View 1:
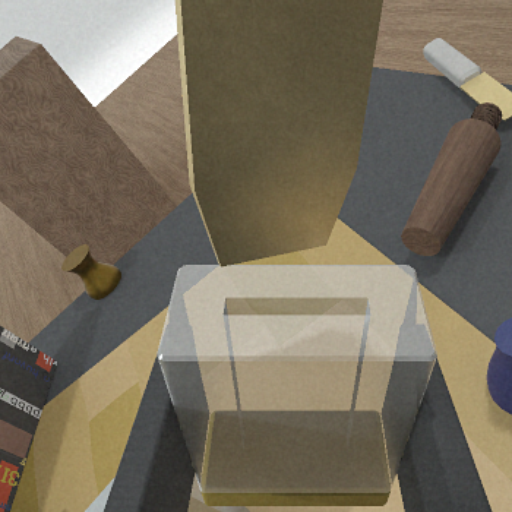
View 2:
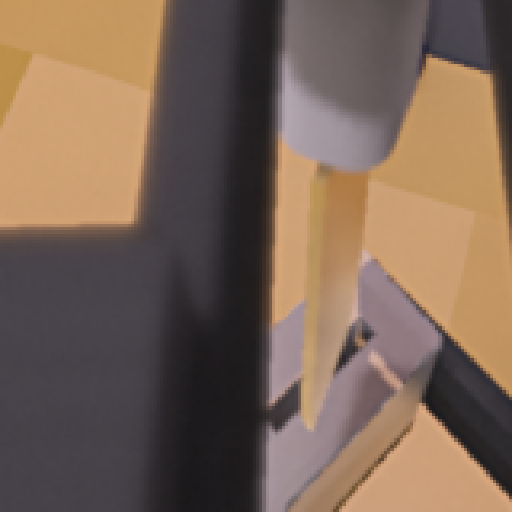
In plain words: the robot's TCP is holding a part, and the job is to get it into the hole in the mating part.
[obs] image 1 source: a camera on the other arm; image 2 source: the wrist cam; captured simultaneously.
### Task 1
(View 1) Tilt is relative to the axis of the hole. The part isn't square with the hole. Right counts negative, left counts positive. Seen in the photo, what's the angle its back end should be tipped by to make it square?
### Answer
4°

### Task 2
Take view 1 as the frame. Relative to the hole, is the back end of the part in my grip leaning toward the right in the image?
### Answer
Yes

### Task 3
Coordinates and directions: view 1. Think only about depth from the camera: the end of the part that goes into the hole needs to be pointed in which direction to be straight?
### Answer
Away from the camera

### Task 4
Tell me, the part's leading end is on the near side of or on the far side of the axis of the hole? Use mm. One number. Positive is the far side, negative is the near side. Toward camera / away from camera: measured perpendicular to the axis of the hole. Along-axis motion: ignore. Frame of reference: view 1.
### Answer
-3.2

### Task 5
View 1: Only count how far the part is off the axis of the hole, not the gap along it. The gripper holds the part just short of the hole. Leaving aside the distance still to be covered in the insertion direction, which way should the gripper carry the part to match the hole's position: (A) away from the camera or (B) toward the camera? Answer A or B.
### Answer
A

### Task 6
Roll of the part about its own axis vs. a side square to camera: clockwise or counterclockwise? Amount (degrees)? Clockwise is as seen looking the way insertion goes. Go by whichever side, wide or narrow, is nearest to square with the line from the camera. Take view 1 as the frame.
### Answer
Counterclockwise, 27°

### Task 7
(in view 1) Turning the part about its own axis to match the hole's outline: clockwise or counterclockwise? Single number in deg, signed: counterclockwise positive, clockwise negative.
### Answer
-27

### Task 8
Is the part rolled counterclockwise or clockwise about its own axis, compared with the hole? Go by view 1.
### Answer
Counterclockwise
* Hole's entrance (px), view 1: (296, 306)
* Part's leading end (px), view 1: (274, 254)
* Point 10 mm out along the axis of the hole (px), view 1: (297, 237)
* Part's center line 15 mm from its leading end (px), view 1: (282, 90)
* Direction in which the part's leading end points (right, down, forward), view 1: [-0.07, 0.74, 0.67]
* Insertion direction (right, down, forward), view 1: [0.00, 0.66, 0.75]
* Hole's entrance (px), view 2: (320, 372)
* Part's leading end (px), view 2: (327, 380)
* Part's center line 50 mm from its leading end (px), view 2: (346, 134)
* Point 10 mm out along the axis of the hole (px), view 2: (324, 345)
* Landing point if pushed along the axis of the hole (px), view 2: (323, 406)
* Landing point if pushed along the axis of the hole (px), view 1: (276, 325)

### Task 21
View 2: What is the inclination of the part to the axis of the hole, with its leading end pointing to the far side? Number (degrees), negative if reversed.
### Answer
-7

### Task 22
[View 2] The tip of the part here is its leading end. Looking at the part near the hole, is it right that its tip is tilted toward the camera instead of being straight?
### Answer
Yes
